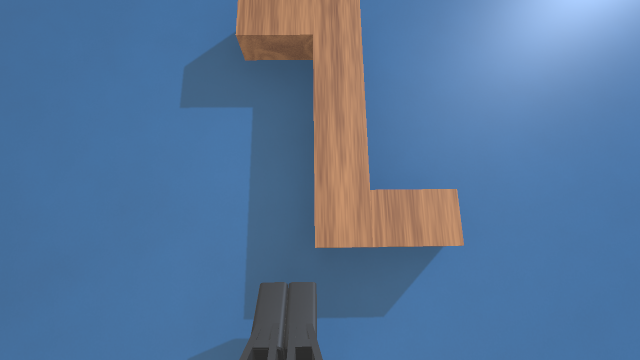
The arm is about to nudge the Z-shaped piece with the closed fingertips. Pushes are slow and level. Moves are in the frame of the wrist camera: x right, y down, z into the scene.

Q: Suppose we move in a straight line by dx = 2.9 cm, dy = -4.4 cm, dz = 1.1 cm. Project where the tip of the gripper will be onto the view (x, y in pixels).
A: (360, 177)

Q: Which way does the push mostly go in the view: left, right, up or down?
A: up

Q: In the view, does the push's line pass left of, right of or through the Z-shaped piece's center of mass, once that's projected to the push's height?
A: Right of it

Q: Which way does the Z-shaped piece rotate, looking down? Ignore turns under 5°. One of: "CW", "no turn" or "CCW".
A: CCW

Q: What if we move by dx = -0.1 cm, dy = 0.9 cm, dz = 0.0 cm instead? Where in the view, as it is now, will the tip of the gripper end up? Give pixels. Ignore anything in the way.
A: (287, 320)
